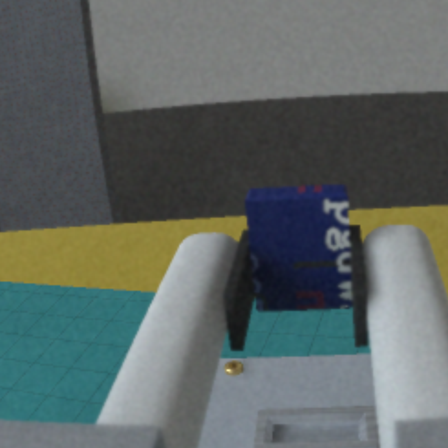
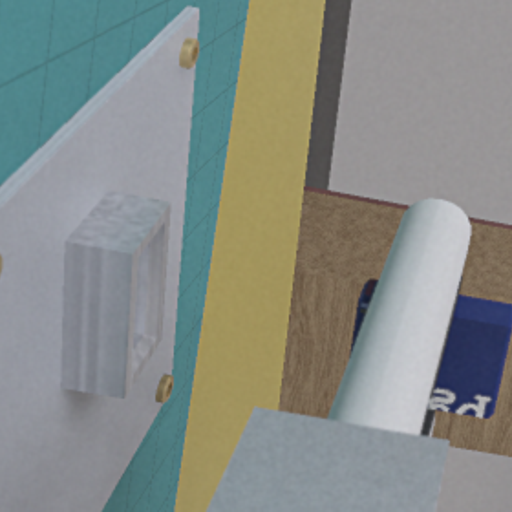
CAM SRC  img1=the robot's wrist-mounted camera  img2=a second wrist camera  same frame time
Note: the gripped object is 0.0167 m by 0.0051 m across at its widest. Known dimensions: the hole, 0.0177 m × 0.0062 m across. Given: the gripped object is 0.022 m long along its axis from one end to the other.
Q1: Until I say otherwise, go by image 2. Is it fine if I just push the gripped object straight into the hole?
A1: Yes. It's lined up and straight, so push it straight in.
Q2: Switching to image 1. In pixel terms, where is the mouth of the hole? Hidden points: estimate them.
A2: (315, 427)
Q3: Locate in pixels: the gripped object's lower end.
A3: (304, 304)
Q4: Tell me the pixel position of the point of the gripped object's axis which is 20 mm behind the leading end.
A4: (297, 199)
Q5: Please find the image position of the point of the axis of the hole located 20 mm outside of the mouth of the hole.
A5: (309, 346)
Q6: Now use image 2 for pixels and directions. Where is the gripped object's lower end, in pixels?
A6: (354, 336)
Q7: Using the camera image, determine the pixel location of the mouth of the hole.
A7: (148, 299)
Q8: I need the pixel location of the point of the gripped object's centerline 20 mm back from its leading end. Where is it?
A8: (493, 360)
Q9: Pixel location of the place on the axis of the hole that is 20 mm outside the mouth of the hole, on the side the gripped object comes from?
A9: (291, 325)
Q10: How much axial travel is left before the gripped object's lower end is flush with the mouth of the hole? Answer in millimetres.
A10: 29 mm
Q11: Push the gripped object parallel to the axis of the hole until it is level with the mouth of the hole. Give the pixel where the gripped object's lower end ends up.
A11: (147, 299)
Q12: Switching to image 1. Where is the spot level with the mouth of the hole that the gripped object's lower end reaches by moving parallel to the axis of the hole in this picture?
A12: (314, 428)
